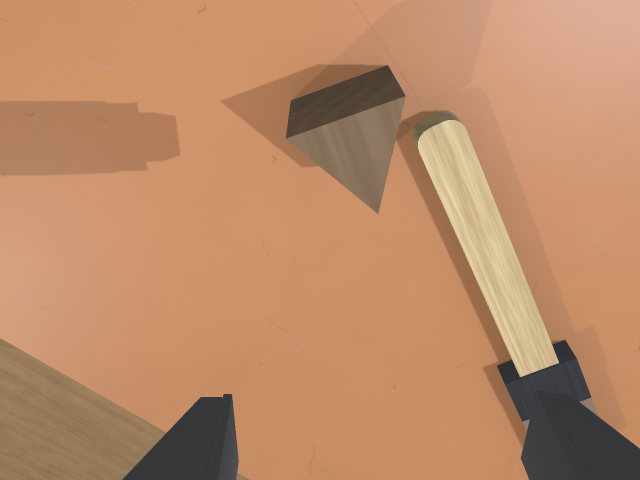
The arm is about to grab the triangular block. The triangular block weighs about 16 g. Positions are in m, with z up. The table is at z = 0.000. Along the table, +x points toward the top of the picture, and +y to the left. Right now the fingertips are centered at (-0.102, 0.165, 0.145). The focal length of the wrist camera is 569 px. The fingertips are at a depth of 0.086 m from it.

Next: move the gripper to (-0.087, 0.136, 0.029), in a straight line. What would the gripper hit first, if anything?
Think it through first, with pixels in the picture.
Path of the gripper's tip: (382, 426) to (436, 113)
Height above the table: 0.145 m to 0.029 m
After 0.105 m, a finger hits the triangular block at (354, 155).
Answer: The triangular block
